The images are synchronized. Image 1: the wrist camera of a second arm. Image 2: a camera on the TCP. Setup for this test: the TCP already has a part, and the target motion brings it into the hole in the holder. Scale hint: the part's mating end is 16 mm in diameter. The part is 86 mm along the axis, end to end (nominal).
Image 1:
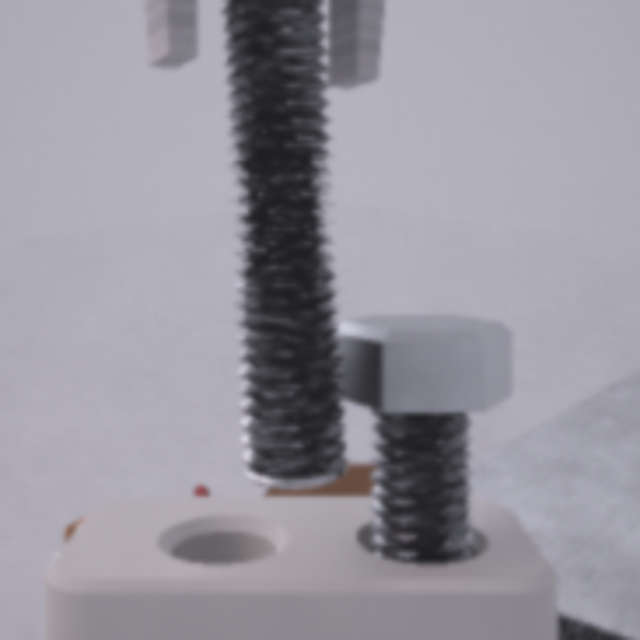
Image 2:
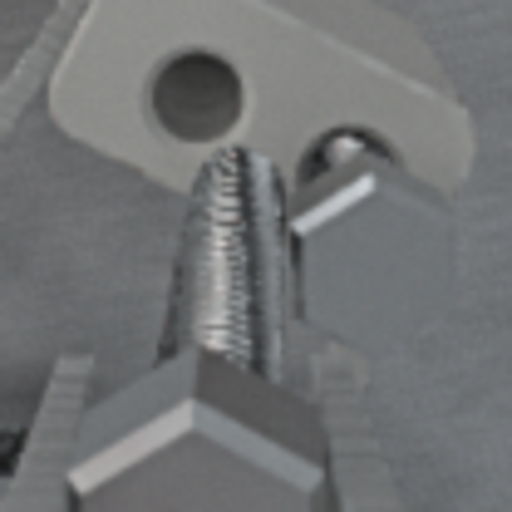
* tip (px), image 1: (296, 472)
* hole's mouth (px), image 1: (223, 537)
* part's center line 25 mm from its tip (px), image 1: (288, 306)
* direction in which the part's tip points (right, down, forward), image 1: [0.05, 1.00, 0.00]
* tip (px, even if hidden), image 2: (238, 190)
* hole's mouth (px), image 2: (198, 101)
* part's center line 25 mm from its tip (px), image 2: (230, 259)
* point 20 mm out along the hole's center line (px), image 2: (194, 142)
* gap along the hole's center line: 12 mm
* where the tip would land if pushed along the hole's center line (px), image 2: (237, 162)
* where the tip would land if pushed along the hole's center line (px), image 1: (296, 553)
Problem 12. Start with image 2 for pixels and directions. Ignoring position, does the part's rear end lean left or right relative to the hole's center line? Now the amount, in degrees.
left, 3°
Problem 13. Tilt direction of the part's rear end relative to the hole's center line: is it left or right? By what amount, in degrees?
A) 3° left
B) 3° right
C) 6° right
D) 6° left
A
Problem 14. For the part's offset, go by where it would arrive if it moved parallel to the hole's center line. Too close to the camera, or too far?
Too far.
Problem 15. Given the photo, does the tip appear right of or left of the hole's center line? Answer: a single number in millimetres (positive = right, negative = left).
7
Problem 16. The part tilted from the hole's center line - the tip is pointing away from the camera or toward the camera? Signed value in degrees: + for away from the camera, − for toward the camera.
0
